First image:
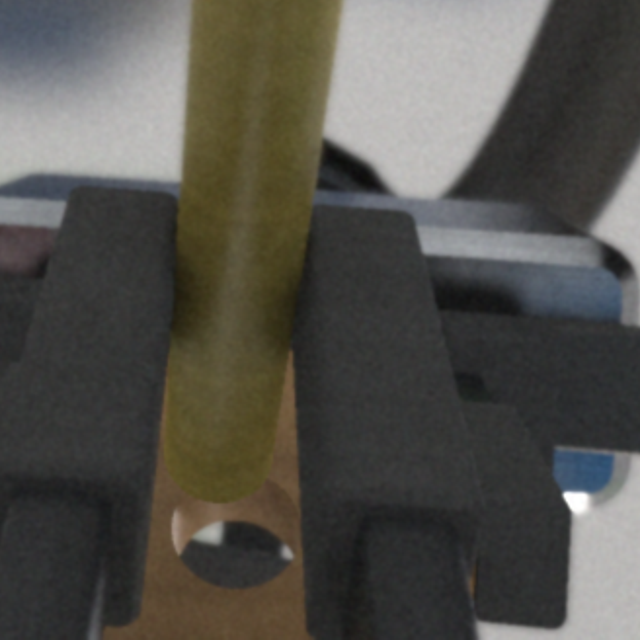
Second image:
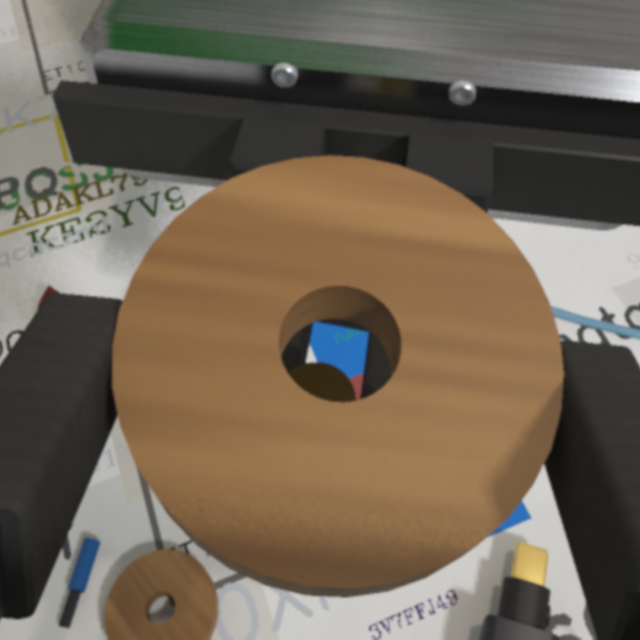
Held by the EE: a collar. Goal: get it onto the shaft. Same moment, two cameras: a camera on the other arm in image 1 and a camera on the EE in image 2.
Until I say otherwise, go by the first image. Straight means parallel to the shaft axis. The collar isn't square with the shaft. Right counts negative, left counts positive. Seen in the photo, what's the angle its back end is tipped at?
-4.1°
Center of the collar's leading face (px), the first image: (236, 526)
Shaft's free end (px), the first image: (218, 453)
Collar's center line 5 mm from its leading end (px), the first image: (236, 554)
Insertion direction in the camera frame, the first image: [0.06, -0.81, -0.58]
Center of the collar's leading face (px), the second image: (335, 371)
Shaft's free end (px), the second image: (315, 400)
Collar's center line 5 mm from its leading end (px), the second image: (337, 356)
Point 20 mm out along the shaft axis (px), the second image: (309, 343)
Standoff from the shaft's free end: 11.6 mm
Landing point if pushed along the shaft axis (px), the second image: (336, 401)
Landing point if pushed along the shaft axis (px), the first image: (245, 457)
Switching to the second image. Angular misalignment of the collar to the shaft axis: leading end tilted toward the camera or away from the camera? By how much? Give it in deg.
Away, 0.3 degrees
